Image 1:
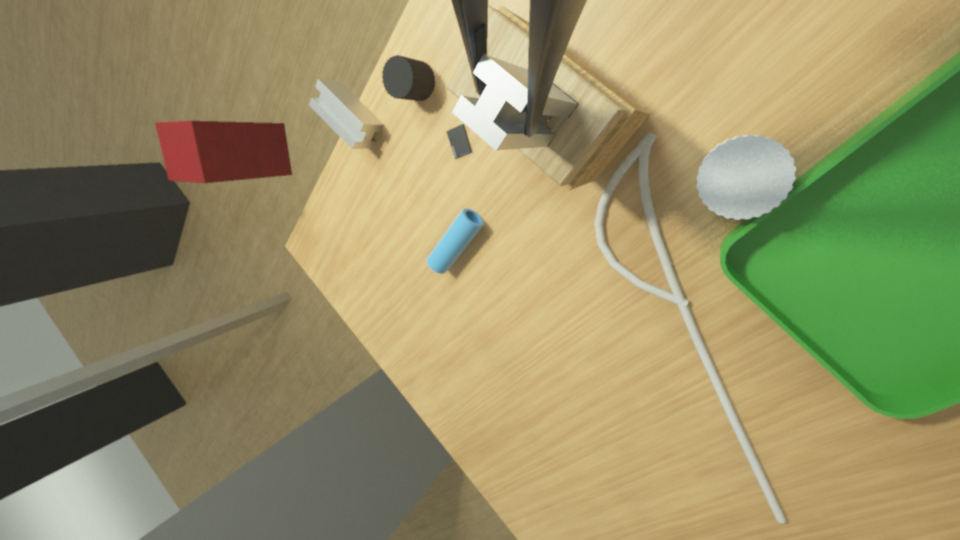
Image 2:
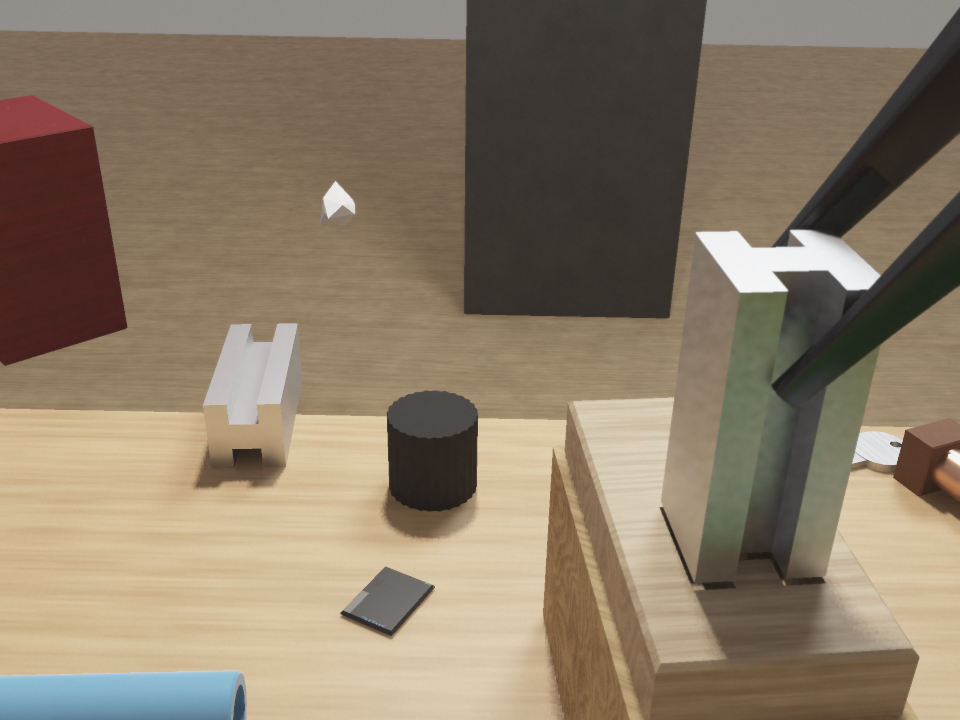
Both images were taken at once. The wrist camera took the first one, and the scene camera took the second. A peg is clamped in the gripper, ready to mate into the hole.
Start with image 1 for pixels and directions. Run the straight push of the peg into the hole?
Yes. It's lined up and straight, so push it straight in.
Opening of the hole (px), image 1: (544, 111)
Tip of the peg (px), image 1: (543, 111)
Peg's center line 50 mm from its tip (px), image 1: (499, 104)
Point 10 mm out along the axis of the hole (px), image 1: (537, 110)
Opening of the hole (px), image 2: (738, 543)
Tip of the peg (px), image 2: (739, 536)
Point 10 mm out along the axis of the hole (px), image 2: (745, 501)
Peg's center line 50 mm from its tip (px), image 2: (780, 304)
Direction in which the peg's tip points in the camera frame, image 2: [-0.02, 0.88, 0.48]
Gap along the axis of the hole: 1.5 mm
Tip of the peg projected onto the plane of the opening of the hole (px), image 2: (738, 543)
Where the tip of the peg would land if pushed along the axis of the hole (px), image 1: (544, 111)
